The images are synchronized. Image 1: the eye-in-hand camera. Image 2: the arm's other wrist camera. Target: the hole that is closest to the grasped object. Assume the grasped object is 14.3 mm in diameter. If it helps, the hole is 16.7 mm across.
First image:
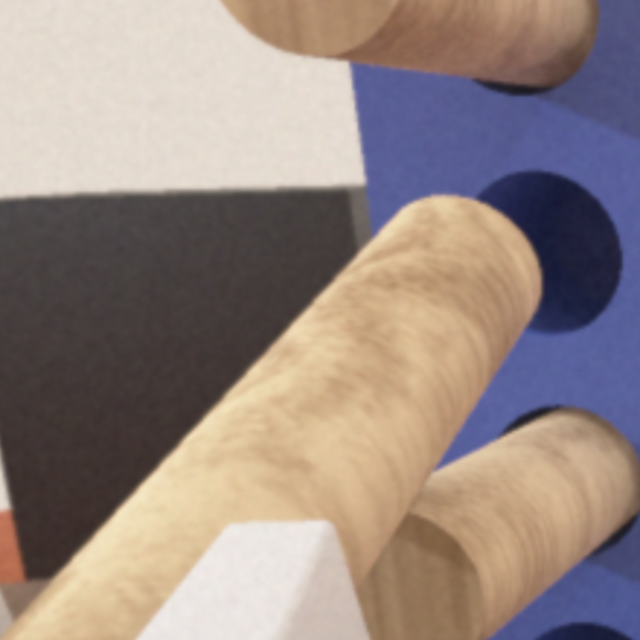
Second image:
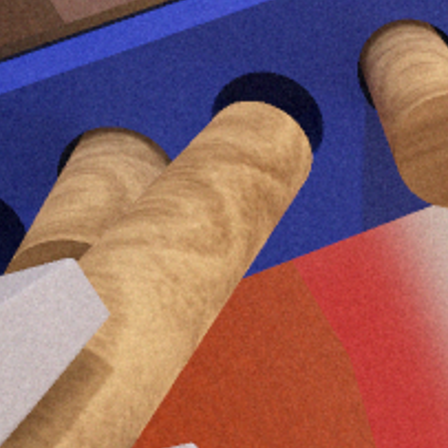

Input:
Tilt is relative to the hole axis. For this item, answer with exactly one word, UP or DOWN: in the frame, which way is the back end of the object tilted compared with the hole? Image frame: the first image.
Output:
DOWN
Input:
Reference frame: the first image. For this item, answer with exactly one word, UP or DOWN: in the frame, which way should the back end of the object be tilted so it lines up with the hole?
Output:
UP
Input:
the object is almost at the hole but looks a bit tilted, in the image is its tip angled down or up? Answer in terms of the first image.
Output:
its tip is angled up.
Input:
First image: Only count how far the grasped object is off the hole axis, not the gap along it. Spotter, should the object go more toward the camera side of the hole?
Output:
Yes
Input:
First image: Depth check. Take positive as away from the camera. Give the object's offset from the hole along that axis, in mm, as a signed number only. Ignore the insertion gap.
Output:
+1.5
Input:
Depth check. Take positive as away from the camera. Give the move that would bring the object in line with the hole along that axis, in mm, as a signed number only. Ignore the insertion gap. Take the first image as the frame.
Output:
-1.5
